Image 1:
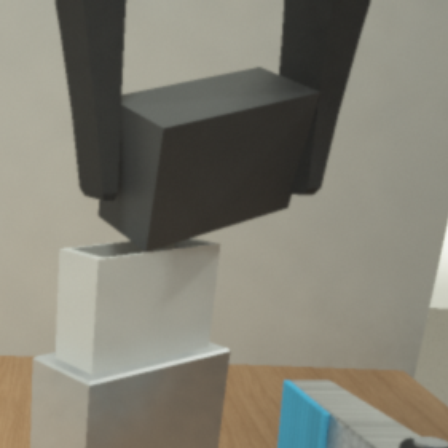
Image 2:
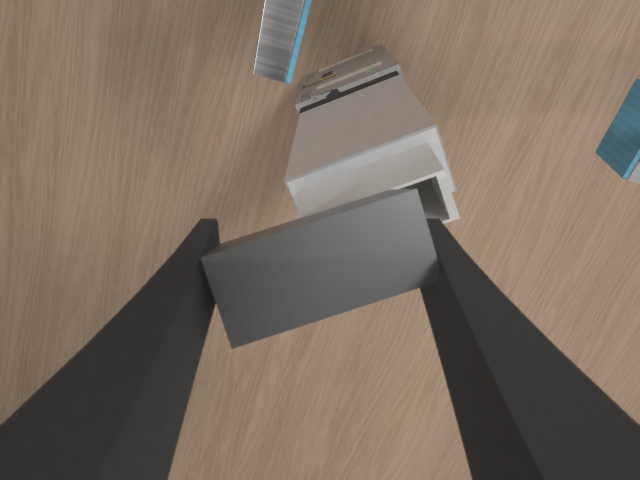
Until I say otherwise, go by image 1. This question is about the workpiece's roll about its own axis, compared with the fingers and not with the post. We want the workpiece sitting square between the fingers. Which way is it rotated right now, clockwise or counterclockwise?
Right now it's rotated counterclockwise, by 18°.
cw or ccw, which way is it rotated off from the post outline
cw
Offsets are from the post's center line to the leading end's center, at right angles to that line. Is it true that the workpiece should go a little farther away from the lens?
No
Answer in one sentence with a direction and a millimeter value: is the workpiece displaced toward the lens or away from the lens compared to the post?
It is displaced 11.2 mm away from the lens.
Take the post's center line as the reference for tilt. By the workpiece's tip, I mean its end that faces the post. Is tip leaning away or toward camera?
away
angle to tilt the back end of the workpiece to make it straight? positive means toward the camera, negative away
-20°
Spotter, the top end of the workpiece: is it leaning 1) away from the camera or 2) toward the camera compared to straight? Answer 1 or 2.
2
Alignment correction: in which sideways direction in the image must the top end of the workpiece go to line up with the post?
Left
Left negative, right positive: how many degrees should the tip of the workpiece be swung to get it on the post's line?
4°
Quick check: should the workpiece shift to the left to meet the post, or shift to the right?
It should shift to the left.
